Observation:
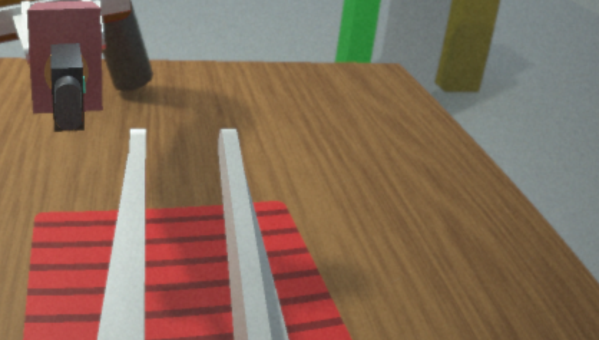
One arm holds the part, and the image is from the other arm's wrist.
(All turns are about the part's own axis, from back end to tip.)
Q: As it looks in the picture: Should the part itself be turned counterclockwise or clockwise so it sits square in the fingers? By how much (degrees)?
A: 8° counterclockwise
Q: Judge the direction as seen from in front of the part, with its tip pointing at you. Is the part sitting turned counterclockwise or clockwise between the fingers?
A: clockwise
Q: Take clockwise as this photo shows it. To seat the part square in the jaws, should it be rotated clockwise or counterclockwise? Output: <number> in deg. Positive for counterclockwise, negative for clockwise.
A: 8
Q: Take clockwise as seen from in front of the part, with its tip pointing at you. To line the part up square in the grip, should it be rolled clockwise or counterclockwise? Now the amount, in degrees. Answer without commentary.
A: 8° counterclockwise
